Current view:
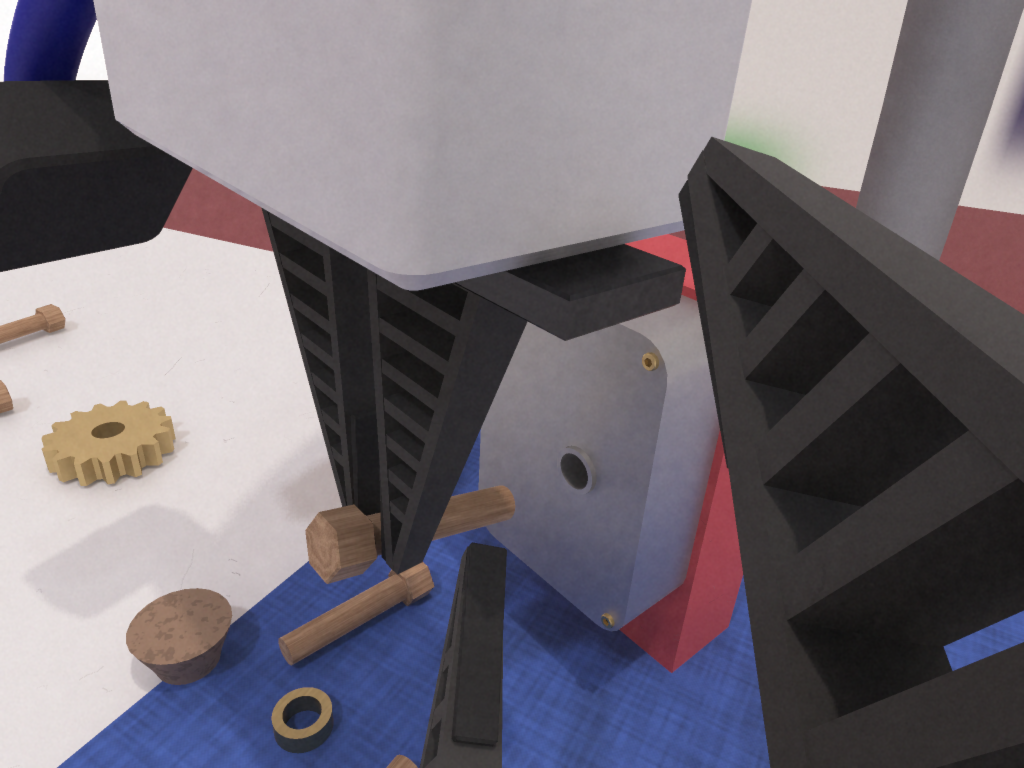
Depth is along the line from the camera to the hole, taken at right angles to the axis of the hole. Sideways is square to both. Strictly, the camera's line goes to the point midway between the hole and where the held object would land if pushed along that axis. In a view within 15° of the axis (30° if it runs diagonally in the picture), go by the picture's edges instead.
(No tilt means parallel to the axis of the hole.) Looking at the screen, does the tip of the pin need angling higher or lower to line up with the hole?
Higher
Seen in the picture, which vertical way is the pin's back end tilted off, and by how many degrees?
Up, 9°
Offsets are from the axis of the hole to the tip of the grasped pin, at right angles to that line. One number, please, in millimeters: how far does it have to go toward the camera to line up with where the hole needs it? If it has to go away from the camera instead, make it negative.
+7 mm
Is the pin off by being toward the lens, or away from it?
Away from the lens, 7 mm.
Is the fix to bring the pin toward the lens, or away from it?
Toward the lens, 7 mm.
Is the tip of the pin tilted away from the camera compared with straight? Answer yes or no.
yes
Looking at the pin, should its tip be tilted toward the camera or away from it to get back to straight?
toward
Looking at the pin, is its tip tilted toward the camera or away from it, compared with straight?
away
